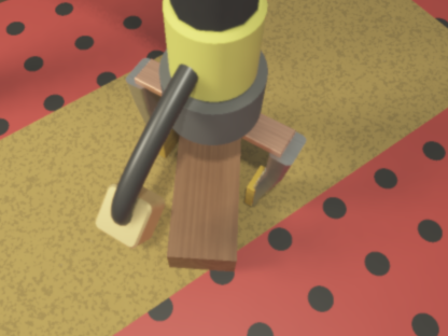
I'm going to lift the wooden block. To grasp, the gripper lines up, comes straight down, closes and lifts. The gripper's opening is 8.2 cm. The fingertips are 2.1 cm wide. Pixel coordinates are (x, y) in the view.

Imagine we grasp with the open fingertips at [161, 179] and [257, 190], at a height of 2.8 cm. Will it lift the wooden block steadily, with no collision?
Yes.
